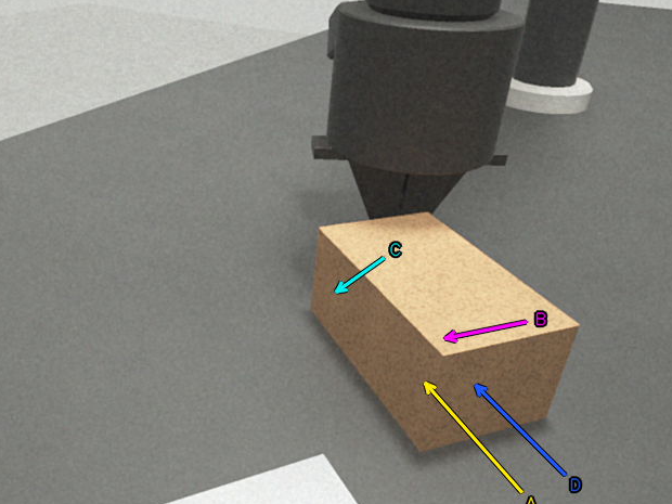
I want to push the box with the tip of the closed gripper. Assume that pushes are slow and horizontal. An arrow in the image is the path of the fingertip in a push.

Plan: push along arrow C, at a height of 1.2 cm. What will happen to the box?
It slides, and turns counterclockwise by about 20° (seen from above).
